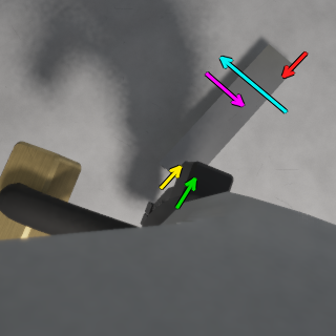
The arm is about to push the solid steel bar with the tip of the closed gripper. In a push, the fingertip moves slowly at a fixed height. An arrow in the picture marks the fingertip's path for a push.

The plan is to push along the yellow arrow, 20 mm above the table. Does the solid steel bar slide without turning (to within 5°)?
Yes.
